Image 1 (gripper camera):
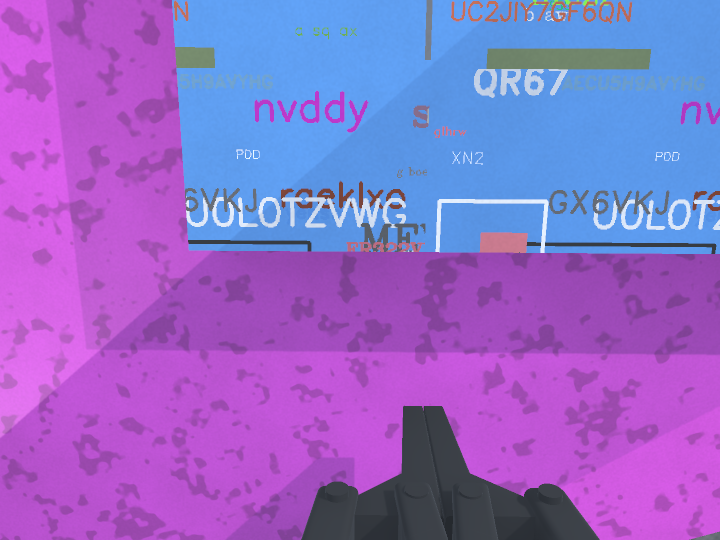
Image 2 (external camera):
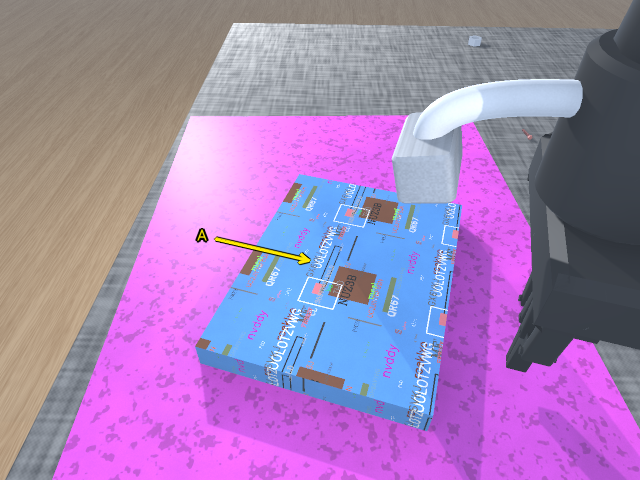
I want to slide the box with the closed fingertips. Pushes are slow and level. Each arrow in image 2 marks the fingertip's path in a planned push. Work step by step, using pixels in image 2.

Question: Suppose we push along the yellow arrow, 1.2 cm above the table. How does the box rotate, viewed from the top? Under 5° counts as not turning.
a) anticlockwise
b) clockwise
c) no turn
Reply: Center of mass: (348, 273)
Path: (216, 239) to (308, 260)
Looking along the push, its line passes 0.3 cm left of the center of mass.
That leaves almost no lever to turn it.
Answer: c
